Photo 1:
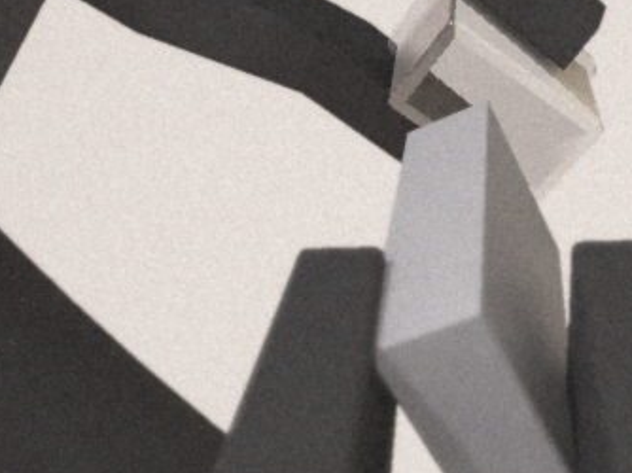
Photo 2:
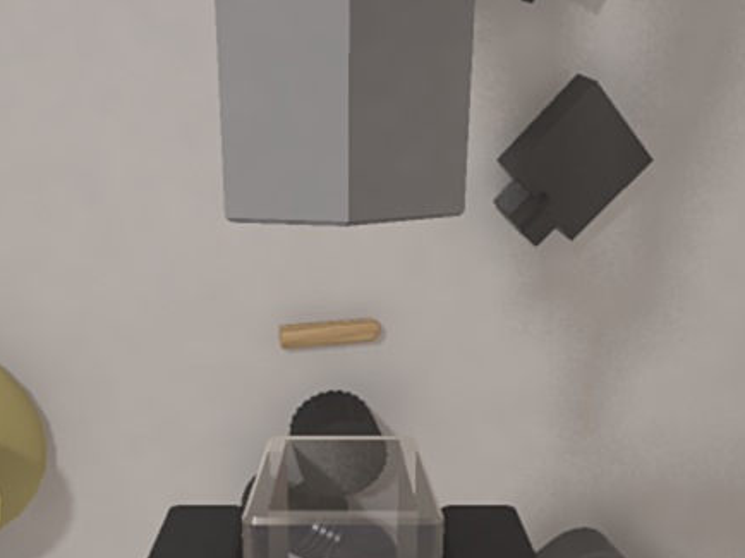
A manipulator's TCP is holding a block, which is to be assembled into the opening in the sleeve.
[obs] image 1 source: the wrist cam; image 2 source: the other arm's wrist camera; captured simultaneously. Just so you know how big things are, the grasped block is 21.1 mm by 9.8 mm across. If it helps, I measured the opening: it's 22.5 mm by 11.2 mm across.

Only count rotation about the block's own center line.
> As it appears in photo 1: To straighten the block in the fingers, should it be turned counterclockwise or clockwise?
Clockwise
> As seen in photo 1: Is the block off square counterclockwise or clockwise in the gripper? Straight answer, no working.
Counterclockwise
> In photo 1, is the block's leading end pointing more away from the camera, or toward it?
Away
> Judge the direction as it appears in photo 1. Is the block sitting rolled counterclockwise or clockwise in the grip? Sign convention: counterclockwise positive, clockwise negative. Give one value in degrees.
+23.1
